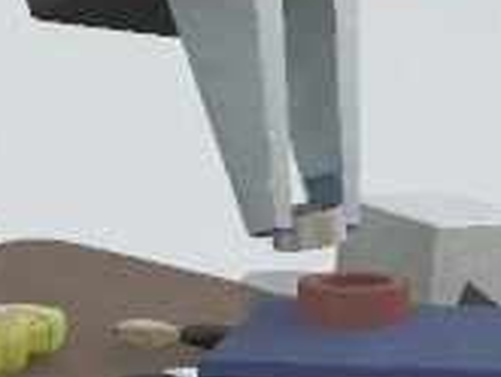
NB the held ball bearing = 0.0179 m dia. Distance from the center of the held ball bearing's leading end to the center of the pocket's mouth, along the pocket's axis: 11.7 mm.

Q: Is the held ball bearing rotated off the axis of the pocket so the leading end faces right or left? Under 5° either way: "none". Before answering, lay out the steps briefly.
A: Leading end at (309, 243)
10 mm back along its center line: (303, 201)
If it were straight, that would be at (309, 201)
The difference has a component of 5.9 px left
At about 4.22 px/mm, that's 5.9 / 4.22 = 1.4 mm
Its rear end leans asin(1.4 / 10) = 8° that way, so its leading end points right
Final answer: right
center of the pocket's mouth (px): (353, 280)
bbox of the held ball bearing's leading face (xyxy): [272, 234, 346, 252]
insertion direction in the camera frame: [0.00, 0.98, 0.22]
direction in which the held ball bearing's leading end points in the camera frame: [0.14, 0.96, 0.25]
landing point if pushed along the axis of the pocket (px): (309, 291)
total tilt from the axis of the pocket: 8°
